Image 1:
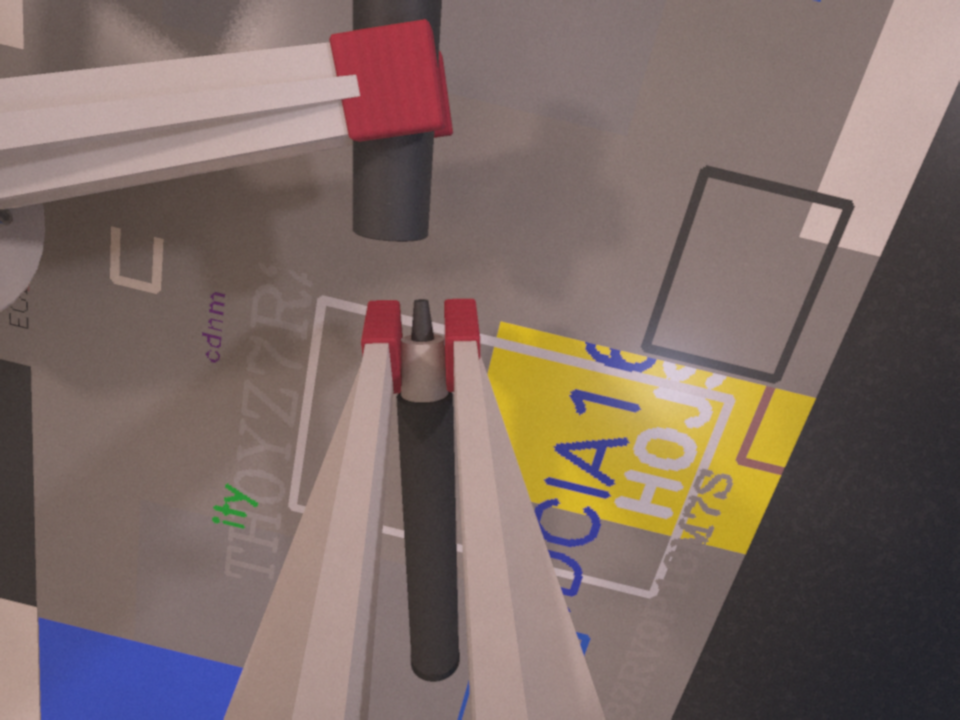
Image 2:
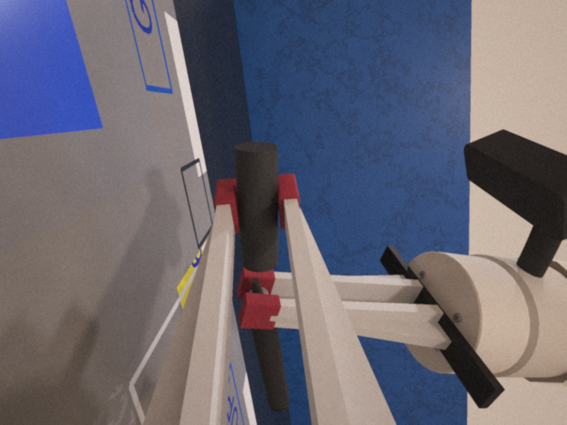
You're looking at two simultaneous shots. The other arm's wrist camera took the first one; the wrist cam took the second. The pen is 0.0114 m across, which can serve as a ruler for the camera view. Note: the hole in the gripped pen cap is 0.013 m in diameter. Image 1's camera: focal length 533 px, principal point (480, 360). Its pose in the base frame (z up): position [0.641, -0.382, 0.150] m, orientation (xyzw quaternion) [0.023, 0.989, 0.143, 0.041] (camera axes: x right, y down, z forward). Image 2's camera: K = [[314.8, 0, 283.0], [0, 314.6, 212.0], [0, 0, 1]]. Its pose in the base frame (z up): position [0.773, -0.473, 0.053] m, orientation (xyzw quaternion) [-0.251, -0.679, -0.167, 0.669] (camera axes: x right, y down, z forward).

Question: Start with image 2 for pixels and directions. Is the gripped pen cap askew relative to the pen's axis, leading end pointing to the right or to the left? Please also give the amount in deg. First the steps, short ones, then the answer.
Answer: Leading end at (260, 261)
50 mm back along its center line: (256, 150)
If it were straight, that would be at (241, 155)
The difference has a component of 16.5 px to the right
At about 2.72 px/mm, that's 16.5 / 2.72 = 6.1 mm
Its tail end leans asin(6.1 / 50) = 7° that way, so its leading end points to the left
=> 7° left
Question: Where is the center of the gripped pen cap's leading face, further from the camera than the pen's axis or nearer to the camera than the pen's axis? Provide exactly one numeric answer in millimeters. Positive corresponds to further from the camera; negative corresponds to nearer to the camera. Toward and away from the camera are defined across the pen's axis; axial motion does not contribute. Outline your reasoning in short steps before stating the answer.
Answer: Image 2: leading end at (260, 261), pen at (255, 280)
Image 1: leading end at (390, 233), pen at (421, 300)
Let g be the gap along the axis, d the offset away from image 2's camera, and s the offset to the right in image 2
s ≈ 3.9 mm
In image 2 it looks 7.4 mm out along the axis: 0.74 g + 0.68 d - 0.01 s = 7.4
In image 1 it looks -6.0 mm across the axis (right is positive): 1.0 d - 0.01 s = -6.0
Solving: g = 15.5 mm, d = -6.0 mm
=> -6.0
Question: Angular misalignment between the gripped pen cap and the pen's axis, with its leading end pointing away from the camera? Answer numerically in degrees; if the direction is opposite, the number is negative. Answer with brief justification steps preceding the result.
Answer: If it were straight, the gripped pen cap would be seen about 50° from end-on
It's seen about 56° from end-on
Its tail end leans 56 - 50 = 6° further from the camera, so its leading end points nearer to the camera
=> -6
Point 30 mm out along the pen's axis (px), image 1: (415, 164)
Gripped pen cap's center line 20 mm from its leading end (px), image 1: (393, 134)
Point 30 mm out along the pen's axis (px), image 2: (245, 229)
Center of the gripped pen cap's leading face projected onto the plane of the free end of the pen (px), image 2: (264, 287)
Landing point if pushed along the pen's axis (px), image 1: (394, 304)
